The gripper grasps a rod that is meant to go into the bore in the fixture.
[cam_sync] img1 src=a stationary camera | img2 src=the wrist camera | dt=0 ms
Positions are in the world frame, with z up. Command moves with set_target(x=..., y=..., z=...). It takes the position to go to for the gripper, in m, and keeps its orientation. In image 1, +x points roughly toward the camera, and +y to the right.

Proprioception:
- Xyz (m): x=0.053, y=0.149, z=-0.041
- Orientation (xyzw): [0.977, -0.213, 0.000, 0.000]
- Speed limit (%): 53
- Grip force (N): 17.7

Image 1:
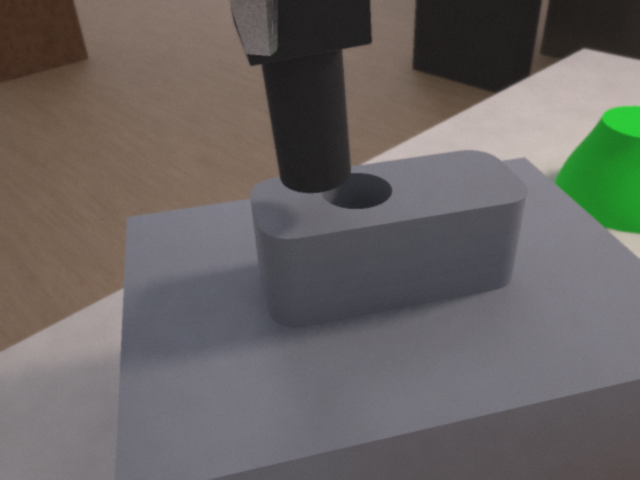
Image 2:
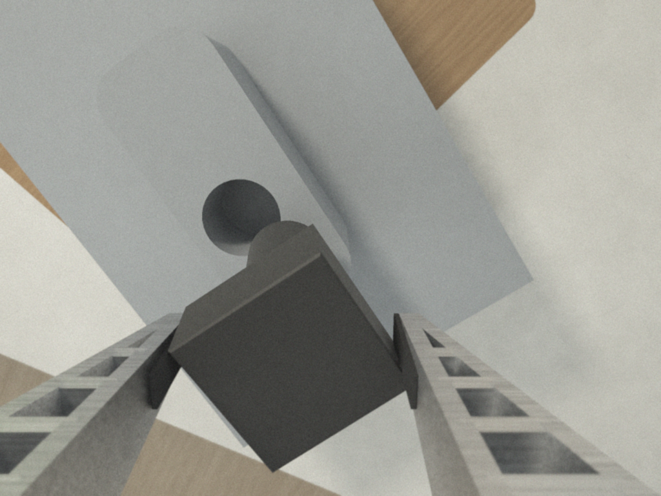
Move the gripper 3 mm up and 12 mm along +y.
set_target(x=0.053, y=0.161, z=-0.038)
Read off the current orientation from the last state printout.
[0.977, -0.213, 0.000, 0.000]
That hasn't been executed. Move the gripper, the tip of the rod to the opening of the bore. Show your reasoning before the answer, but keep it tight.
Now at x=0.053, y=0.149, z=-0.041
Move by x=-0.011, y=0.016, z=-0.015
x: 0.053 - 0.011 = 0.042
y: 0.149 + 0.016 = 0.165
z: -0.041 - 0.015 = -0.056
Final answer: set_target(x=0.042, y=0.165, z=-0.056)
